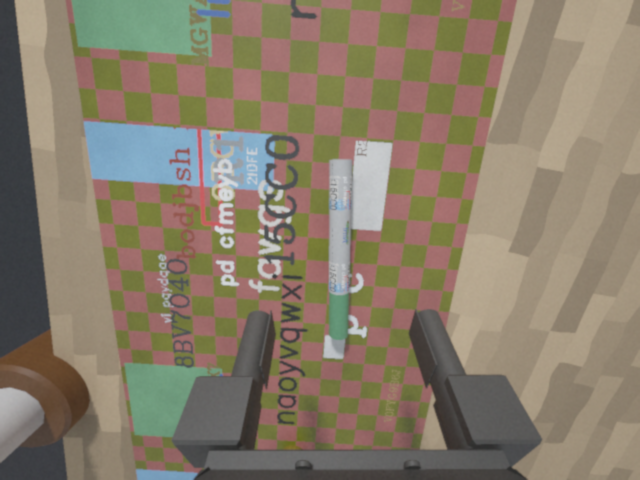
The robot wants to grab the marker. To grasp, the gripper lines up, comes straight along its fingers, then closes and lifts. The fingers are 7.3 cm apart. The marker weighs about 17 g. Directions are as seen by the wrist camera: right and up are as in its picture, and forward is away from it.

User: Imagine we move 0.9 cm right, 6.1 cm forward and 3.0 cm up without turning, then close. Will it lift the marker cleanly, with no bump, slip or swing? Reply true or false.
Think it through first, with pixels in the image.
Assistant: Open fingertips: (299, 257) and (395, 256)
Their height above the table: 1.0 cm
Way in: clear.
The fingers overlap it by 1.0 cm from their tips.
Width at the pads: 1.5 cm
Once gripped, the pads press on it about 5° from head-on.
Weight: about 17 g
Center of mass: (339, 255)
The pads can hold that.
Answer: true

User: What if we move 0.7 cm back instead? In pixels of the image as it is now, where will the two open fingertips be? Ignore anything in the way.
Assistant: (271, 327) and (416, 325)

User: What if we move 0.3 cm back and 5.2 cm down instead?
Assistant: (273, 423) and (413, 422)

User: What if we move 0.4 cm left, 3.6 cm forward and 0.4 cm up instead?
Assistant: (278, 300) and (387, 299)

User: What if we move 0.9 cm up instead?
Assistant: (273, 304) and (410, 303)
